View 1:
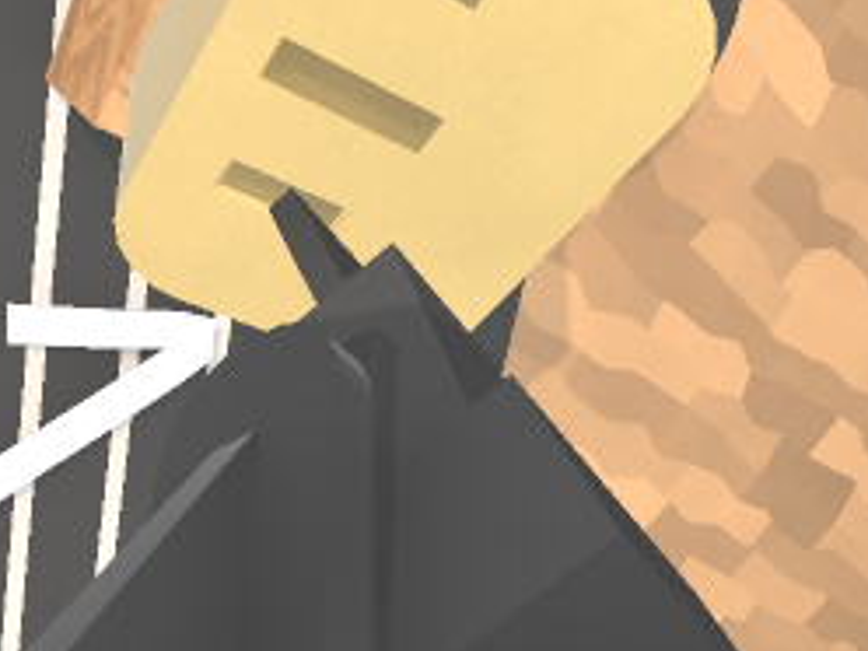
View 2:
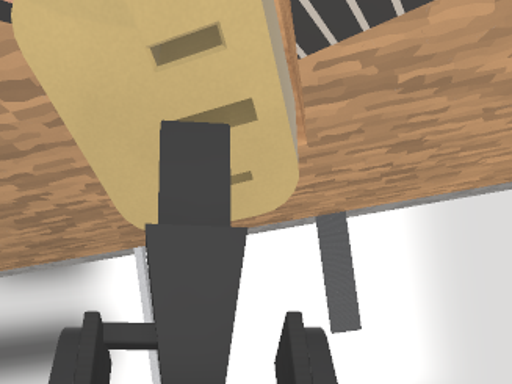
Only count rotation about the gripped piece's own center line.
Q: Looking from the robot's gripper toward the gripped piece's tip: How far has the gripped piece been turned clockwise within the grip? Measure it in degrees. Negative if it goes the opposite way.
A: +4
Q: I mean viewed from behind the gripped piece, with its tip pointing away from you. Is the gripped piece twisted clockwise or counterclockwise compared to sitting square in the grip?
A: clockwise
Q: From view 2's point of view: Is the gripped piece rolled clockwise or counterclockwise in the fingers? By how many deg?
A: 4° clockwise
